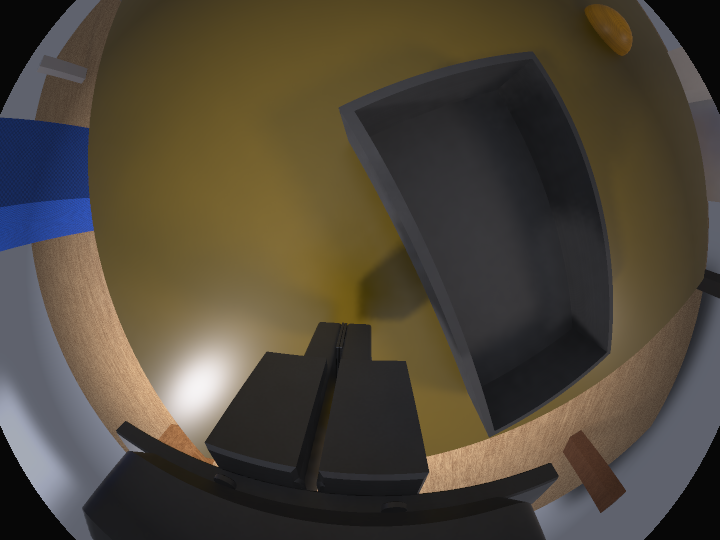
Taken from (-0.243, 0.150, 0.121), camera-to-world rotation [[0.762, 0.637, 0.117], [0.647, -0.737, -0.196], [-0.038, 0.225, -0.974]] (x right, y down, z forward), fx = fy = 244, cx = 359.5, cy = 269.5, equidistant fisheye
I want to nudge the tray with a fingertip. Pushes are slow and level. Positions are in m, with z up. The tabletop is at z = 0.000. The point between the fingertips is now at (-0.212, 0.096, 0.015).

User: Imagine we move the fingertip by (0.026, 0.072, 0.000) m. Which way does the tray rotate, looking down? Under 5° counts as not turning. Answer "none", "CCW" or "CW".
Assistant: none

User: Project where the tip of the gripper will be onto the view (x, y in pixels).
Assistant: (483, 269)

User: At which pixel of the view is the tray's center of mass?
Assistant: (512, 254)

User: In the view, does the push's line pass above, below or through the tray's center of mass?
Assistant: Through it
